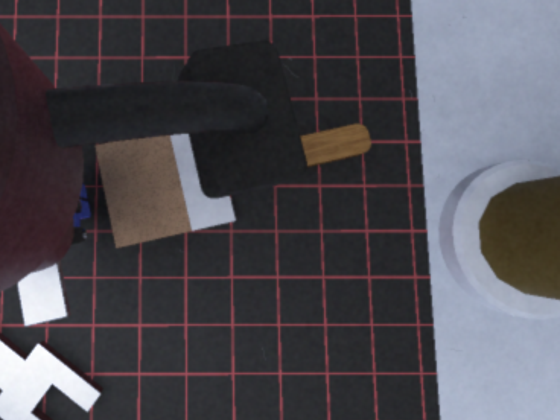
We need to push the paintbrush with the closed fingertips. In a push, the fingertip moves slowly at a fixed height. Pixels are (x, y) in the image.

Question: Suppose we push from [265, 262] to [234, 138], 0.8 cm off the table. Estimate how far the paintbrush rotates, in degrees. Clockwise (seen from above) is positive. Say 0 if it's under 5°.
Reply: -24
